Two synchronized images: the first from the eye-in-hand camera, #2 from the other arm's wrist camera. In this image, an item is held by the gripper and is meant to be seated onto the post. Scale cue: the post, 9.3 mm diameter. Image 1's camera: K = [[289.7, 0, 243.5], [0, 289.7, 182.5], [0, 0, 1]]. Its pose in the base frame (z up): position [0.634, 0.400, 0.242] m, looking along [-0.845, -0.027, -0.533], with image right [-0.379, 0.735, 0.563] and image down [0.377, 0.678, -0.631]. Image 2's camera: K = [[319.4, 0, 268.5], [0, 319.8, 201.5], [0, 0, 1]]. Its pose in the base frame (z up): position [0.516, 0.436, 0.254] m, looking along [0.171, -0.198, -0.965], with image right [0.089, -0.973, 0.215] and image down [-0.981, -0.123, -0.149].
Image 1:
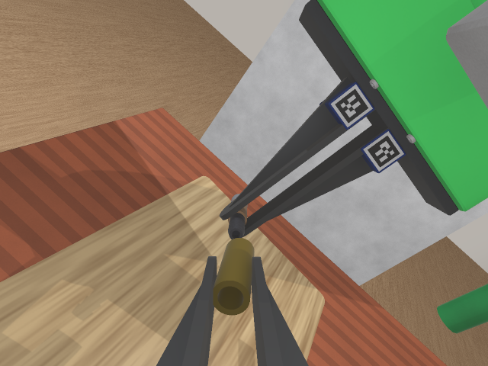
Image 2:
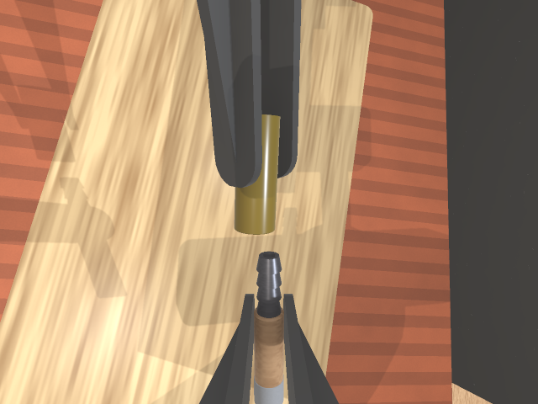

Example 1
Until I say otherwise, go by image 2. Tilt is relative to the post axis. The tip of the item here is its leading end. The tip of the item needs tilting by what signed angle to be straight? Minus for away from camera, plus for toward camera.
-3°
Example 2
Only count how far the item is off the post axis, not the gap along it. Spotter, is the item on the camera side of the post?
No
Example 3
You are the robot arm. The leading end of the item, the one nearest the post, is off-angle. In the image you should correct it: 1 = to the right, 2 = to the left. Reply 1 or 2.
1
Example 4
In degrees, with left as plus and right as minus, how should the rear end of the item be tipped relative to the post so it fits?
+2°
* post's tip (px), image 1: (235, 234)
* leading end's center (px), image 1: (240, 251)
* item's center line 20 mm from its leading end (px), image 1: (235, 271)
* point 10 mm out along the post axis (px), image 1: (235, 242)
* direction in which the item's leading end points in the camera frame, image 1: [0.08, -0.22, 0.97]
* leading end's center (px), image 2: (254, 228)
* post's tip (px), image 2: (269, 255)
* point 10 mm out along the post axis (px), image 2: (269, 228)
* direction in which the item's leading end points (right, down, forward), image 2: [-0.04, 0.98, 0.19]
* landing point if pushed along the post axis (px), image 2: (254, 254)
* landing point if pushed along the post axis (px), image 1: (240, 243)
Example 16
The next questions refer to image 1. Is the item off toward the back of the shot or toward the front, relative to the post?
Toward the back
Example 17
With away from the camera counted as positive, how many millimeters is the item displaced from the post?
5 mm
